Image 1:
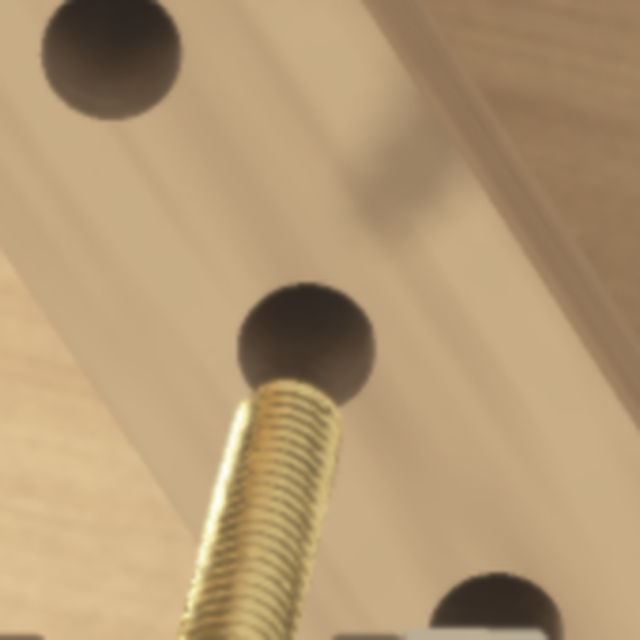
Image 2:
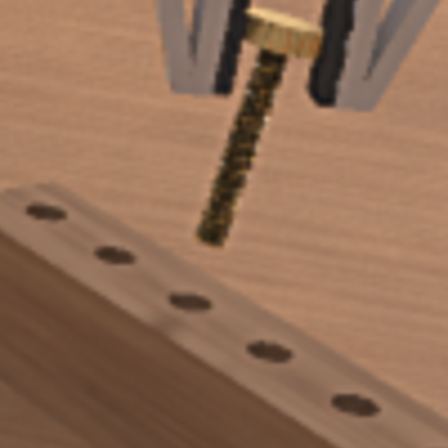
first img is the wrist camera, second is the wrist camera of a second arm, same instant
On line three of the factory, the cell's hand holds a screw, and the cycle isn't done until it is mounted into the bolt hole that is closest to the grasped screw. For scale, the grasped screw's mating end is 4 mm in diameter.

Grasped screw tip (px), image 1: (291, 425)
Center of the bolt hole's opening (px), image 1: (306, 349)
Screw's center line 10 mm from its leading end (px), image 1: (253, 572)
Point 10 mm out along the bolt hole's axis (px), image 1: (314, 450)
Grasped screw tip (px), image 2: (208, 243)
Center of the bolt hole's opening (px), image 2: (189, 302)
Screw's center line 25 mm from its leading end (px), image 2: (279, 35)
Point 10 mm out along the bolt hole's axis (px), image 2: (206, 223)
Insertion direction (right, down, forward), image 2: [-0.09, 0.87, 0.48]
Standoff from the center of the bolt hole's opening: 7.6 mm
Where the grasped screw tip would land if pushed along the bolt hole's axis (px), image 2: (196, 302)
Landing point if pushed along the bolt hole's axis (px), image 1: (286, 349)
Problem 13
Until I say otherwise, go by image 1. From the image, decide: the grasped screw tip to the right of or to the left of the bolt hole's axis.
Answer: Left
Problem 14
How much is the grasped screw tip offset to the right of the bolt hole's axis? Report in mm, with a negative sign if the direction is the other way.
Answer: -0.8
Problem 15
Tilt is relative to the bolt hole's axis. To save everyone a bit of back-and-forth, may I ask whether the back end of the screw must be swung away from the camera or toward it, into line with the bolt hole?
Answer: Toward
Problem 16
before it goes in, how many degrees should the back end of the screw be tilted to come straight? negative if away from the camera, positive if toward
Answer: +7°
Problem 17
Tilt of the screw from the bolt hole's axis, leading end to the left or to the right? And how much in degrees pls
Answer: Right, 9°
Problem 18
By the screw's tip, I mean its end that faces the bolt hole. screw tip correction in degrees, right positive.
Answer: -9
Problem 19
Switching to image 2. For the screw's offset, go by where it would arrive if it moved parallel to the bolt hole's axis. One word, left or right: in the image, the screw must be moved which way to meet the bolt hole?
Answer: left
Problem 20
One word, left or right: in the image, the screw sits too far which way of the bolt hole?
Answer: right
